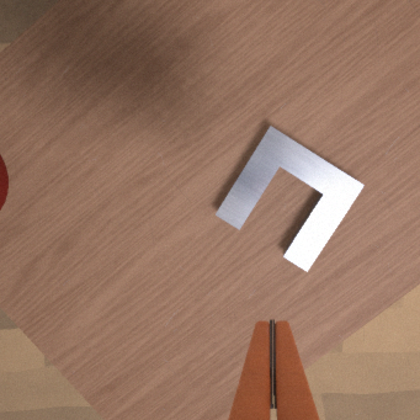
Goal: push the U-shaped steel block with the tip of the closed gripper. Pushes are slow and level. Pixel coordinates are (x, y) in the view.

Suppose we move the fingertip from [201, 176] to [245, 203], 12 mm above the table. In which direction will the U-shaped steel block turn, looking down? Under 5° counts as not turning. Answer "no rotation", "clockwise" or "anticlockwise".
anticlockwise
